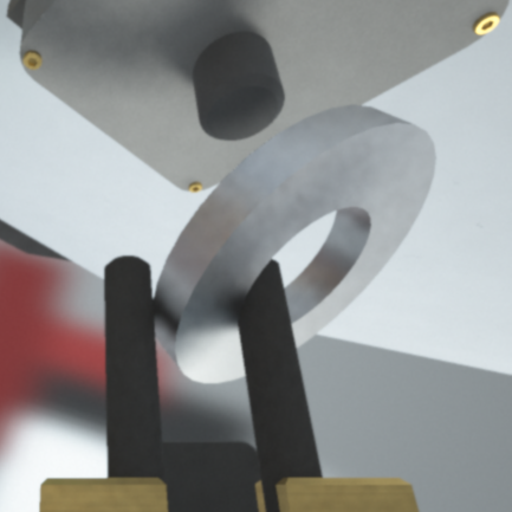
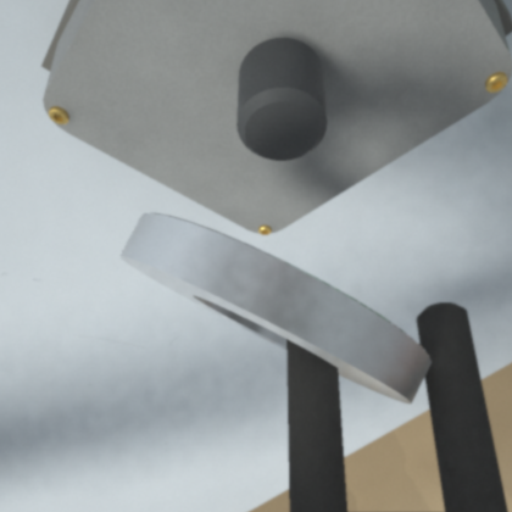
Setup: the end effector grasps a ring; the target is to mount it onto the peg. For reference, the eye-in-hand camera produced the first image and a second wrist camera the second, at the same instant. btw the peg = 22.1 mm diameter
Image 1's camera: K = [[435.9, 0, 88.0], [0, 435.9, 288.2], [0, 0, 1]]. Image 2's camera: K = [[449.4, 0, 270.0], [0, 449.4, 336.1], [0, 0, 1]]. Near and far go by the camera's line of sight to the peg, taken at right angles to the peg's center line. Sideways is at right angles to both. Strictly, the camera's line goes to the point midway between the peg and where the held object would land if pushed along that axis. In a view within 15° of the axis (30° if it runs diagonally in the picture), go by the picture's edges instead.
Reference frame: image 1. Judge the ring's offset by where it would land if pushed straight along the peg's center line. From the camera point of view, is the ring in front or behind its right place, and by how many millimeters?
In front, 1 mm
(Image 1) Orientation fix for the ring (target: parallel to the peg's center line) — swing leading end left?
no
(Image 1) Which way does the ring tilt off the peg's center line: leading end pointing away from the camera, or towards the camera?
away
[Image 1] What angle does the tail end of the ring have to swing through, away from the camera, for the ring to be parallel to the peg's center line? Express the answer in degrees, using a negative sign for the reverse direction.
4.1
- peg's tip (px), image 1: (241,115)
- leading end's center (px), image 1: (275,253)
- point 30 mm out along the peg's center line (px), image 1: (261,206)
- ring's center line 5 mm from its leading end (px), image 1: (292,267)
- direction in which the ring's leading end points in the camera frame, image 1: [-0.45, -0.62, 0.64]
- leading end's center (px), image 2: (283,296)
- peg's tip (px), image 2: (281,133)
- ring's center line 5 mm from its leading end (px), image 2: (272,317)
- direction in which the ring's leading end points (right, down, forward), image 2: [0.45, -0.89, 0.05]
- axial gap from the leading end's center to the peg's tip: 44 mm
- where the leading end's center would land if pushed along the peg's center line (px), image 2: (281,137)
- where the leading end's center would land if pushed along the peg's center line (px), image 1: (243,111)
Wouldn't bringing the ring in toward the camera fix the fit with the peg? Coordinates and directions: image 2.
Yes
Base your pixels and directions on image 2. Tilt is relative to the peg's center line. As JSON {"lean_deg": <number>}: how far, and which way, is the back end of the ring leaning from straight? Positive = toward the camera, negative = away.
{"lean_deg": -18.1}
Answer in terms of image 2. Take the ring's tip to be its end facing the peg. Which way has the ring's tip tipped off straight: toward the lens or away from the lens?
Toward the lens, by 18.1°.
